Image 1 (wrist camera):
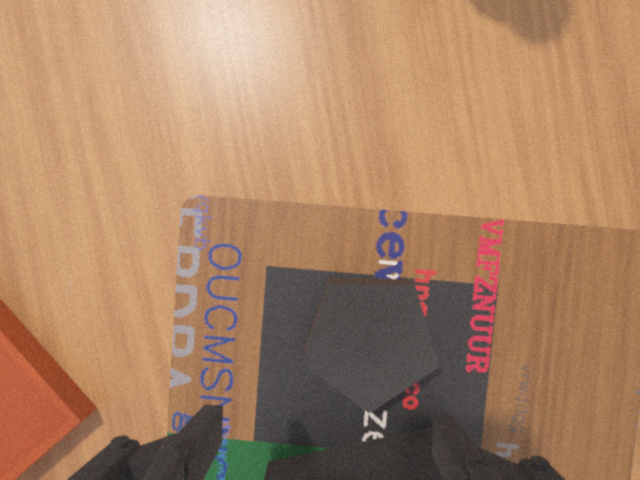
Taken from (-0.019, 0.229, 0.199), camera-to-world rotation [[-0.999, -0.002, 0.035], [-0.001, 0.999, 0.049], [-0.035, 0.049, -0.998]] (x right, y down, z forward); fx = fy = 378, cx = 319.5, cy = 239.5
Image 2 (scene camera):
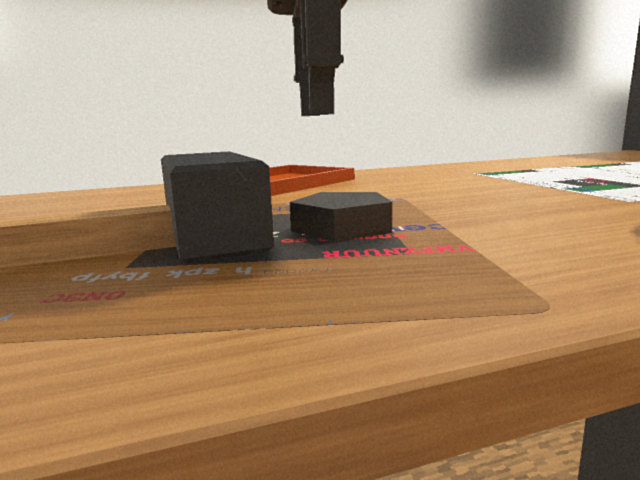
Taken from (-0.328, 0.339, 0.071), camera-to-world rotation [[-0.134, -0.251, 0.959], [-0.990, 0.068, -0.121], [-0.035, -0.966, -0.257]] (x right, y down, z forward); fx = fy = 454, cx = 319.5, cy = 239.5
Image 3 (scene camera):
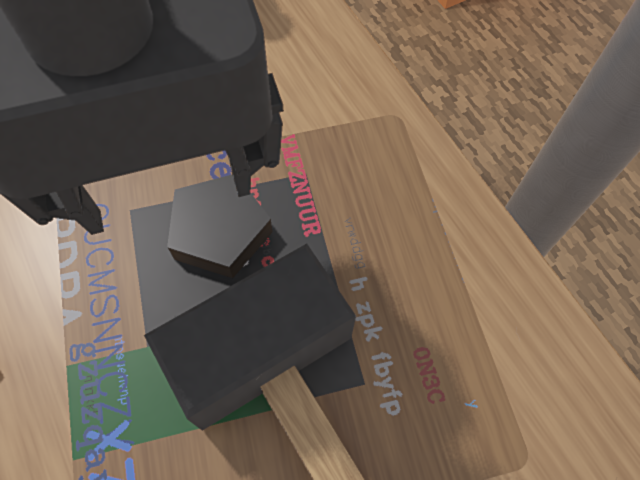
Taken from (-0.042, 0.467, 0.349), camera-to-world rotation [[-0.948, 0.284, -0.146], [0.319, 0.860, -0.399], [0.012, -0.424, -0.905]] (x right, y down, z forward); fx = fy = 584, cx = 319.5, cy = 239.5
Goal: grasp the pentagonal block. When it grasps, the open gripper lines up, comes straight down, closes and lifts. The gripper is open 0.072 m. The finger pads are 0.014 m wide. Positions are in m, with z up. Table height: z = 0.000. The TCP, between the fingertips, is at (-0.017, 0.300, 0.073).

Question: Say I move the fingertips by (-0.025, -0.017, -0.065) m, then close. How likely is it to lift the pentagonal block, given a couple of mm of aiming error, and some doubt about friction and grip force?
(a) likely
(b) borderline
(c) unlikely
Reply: b

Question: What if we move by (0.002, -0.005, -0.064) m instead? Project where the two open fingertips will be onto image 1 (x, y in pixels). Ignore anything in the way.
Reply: (255, 349) and (396, 355)
